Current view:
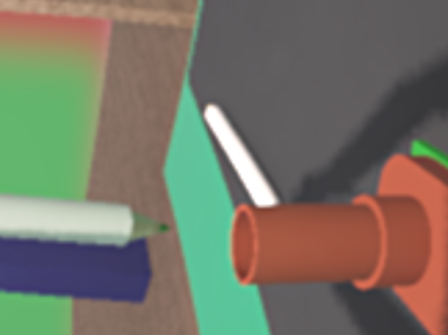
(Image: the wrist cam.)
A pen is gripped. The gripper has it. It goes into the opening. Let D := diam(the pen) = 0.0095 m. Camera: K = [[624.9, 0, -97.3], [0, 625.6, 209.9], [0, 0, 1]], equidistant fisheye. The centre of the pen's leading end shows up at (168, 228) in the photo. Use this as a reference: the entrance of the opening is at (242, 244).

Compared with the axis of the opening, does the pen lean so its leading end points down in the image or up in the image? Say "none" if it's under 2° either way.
down
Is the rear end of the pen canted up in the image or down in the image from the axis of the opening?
up
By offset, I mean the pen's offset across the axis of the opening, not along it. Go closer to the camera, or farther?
Closer.
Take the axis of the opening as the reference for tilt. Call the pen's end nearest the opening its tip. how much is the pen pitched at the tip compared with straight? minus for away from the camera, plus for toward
-18°
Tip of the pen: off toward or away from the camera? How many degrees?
Away, 18°
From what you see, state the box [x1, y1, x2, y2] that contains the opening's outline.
[232, 210, 254, 279]
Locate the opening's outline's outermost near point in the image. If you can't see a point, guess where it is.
(254, 245)
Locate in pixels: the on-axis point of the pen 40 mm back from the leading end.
(14, 215)
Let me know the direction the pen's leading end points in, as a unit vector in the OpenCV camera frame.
[0.99, 0.08, 0.10]
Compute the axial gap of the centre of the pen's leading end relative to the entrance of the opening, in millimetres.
17.4 mm
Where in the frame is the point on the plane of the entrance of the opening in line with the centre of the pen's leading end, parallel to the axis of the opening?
(234, 227)
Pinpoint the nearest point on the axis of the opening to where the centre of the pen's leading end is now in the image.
(174, 245)
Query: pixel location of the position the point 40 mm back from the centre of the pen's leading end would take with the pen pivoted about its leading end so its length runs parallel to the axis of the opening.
(7, 229)
